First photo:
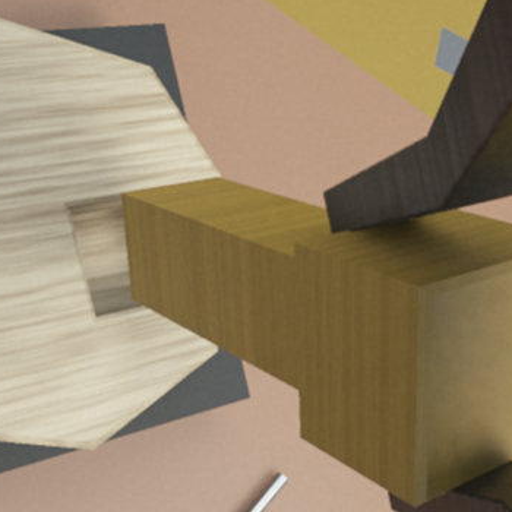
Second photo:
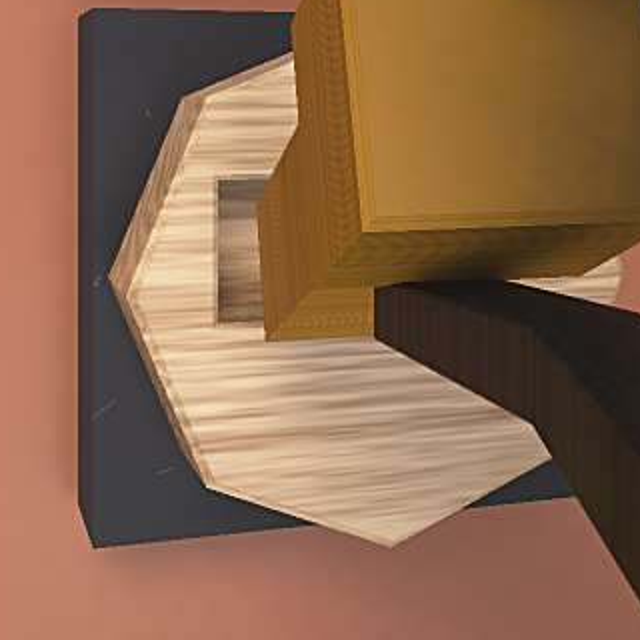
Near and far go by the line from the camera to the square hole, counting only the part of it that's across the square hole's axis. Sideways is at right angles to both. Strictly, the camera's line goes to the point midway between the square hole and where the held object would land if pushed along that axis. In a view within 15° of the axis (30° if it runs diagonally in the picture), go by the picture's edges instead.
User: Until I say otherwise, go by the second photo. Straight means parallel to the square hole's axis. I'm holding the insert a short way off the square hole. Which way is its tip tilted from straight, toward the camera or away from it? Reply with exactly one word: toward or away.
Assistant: away
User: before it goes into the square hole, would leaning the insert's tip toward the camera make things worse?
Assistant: no
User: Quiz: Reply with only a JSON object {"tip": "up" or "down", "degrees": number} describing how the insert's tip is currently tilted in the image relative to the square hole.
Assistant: {"tip": "down", "degrees": 15.8}
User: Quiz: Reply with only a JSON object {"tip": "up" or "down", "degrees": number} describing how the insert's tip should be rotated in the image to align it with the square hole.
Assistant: {"tip": "up", "degrees": 15.8}
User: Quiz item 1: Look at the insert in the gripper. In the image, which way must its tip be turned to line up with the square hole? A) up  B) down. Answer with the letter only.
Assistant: A
